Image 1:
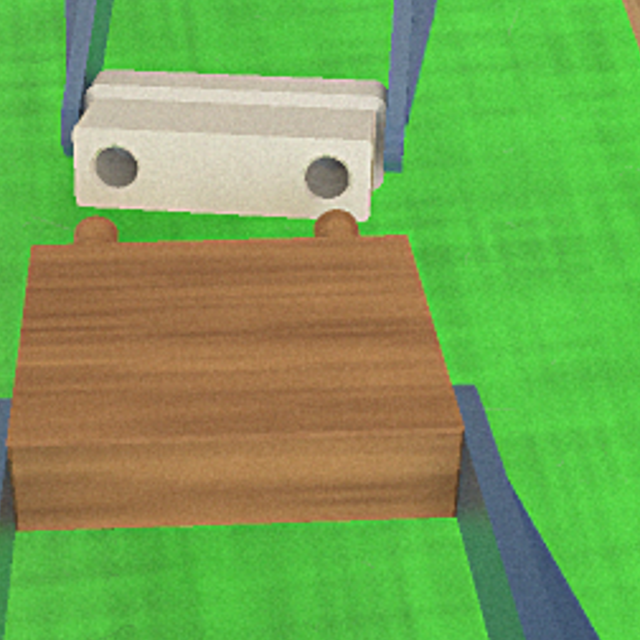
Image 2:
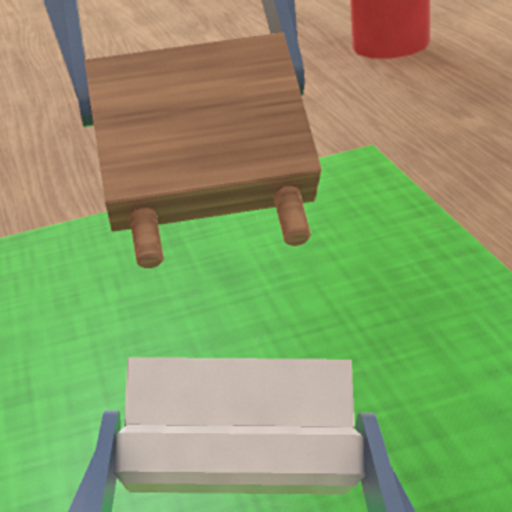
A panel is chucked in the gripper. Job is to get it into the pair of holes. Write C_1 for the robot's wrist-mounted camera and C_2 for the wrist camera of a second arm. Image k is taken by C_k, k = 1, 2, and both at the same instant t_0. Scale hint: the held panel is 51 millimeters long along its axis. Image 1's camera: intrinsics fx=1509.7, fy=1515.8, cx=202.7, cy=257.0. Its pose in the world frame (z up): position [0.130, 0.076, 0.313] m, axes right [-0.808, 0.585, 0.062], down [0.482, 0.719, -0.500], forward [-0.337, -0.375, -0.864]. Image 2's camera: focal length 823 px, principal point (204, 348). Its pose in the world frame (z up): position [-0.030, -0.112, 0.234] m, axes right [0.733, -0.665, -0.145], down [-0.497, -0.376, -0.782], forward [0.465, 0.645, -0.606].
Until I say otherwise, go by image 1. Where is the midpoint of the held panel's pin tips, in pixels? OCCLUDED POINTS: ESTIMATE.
(215, 229)

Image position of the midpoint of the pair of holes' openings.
(220, 174)

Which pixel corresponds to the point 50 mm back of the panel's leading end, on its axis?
(236, 477)

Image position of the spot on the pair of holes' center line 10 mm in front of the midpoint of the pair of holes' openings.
(210, 201)

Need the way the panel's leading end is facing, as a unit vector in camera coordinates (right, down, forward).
[-0.03, -0.51, 0.86]

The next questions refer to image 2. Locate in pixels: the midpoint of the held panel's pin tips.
(224, 251)

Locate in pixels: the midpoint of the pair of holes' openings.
(238, 367)

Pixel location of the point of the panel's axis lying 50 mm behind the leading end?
(185, 65)

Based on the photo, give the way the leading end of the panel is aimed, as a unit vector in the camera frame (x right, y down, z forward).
[0.17, 0.90, -0.40]

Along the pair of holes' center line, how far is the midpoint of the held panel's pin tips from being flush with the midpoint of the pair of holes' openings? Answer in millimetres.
24.2 mm

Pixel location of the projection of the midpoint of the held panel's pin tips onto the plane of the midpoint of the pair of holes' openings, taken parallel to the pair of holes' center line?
(224, 364)

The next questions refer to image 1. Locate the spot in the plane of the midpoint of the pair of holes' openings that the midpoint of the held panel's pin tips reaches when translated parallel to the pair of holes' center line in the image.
(239, 160)

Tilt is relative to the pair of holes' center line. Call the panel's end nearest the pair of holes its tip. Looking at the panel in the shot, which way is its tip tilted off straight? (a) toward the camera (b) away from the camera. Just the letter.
a

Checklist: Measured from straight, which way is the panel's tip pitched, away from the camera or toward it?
The tip is pitched 2° toward the camera.

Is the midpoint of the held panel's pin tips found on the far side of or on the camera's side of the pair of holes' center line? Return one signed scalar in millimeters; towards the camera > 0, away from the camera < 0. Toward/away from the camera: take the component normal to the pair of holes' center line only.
3.0

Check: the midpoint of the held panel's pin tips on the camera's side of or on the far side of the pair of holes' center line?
camera's side

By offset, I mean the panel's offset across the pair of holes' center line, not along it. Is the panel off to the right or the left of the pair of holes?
It's off to the right.

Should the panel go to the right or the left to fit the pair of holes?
It should go to the left.

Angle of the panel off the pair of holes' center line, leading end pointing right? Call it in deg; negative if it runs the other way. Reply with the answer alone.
-12

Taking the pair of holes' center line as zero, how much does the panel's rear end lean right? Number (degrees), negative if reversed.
12

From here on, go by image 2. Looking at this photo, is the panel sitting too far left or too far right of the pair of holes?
It's sitting too far left.

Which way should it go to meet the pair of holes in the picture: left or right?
Right
